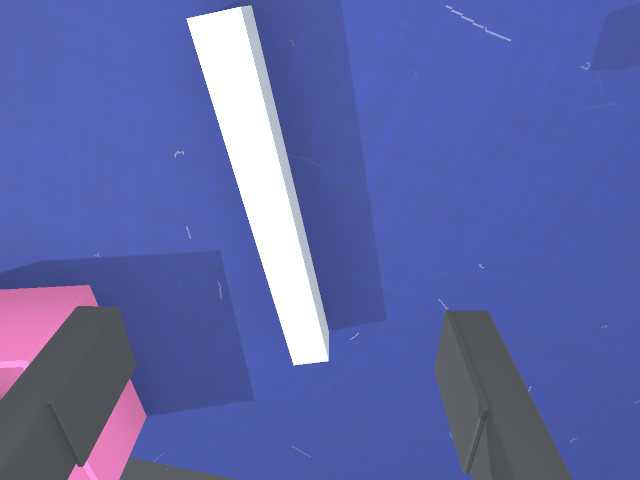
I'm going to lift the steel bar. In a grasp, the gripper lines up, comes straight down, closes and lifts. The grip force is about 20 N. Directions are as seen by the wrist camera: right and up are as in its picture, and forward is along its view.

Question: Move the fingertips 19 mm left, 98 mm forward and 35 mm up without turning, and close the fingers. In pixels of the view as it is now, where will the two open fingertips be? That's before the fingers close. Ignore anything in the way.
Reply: (181, 215) and (340, 216)

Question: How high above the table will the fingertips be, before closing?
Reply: 11 mm

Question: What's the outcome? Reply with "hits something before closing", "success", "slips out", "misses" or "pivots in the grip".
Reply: success
